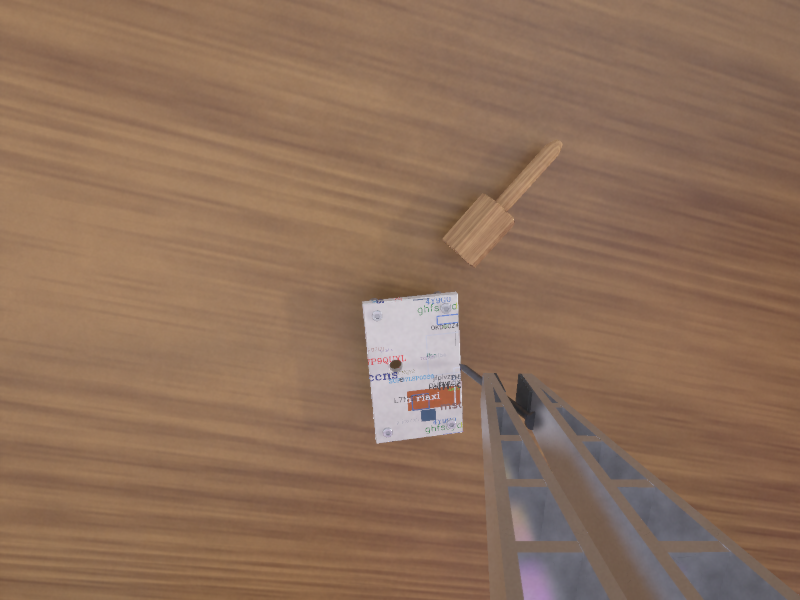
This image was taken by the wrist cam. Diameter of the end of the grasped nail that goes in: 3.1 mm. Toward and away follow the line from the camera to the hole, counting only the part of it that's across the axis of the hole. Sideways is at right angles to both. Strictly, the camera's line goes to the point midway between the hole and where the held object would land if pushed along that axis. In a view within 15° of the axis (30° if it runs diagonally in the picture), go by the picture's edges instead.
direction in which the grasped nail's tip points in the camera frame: [-0.41, -0.29, 0.87]
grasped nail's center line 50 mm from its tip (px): (531, 419)
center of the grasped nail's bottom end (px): (459, 364)
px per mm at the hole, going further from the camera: 2.1
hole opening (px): (396, 366)
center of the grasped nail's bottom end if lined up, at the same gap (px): (396, 367)
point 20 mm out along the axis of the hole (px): (401, 386)
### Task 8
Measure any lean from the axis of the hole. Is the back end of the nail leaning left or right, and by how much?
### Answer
Right, 15.1°
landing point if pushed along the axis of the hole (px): (458, 362)
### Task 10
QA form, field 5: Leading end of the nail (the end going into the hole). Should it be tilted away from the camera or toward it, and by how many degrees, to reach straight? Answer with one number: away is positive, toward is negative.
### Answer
7.6°
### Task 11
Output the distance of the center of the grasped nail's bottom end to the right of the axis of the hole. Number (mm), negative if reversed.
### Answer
+25.4
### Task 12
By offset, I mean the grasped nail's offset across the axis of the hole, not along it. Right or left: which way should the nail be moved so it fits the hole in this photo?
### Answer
left
